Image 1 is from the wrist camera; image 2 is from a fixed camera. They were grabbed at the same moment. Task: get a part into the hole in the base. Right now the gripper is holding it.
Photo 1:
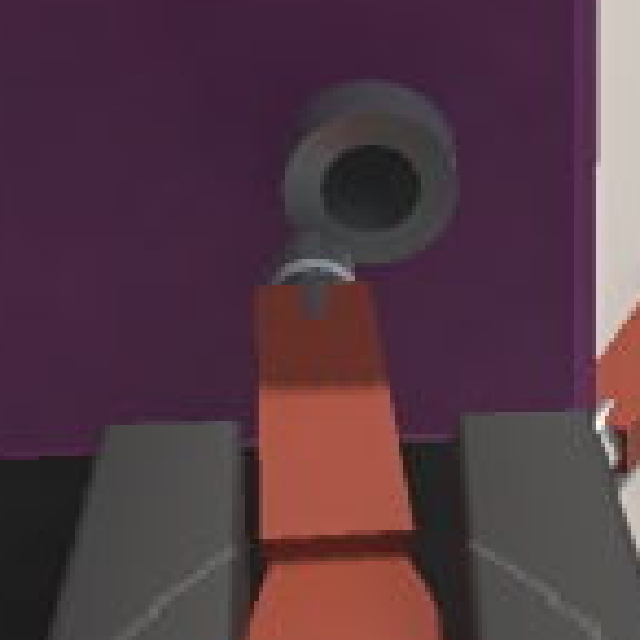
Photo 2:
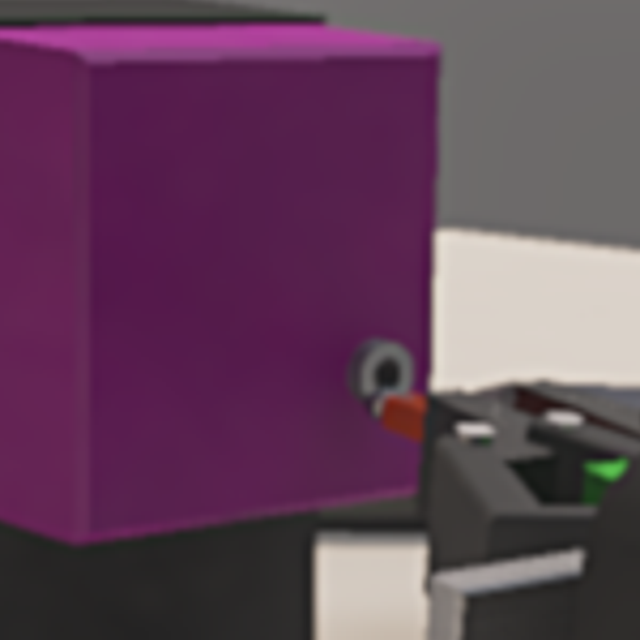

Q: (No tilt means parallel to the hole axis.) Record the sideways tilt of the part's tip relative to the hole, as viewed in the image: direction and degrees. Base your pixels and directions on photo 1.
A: Left, 2°
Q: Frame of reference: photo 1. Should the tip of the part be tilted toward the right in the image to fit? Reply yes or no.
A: yes
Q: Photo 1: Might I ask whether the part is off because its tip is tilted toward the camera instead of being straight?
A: Yes
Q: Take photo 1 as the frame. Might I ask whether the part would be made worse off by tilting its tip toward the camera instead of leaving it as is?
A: Yes
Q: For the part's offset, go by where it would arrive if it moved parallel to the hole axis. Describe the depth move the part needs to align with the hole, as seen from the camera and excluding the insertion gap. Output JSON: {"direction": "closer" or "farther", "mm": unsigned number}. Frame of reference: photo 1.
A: {"direction": "closer", "mm": 3}
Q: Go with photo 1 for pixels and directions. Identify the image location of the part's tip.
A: (307, 253)
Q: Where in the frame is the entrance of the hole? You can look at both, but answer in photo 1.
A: (370, 188)
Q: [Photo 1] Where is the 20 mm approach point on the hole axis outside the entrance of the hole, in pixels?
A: (389, 409)
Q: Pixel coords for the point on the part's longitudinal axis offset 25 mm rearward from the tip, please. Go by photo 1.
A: (339, 580)
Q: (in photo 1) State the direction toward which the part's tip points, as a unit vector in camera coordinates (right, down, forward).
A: [-0.07, -0.43, 0.90]
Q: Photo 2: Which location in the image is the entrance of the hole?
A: (387, 375)
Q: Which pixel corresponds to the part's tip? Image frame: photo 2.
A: (371, 401)
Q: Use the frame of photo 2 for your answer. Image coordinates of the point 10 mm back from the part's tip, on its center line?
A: (418, 417)
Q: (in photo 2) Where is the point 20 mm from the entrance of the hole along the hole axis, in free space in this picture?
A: (477, 397)
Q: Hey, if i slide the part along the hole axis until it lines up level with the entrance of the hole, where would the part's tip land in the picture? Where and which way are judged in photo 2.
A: (368, 400)
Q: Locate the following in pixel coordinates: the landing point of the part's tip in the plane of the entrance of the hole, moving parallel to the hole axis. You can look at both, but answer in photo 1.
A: (307, 244)
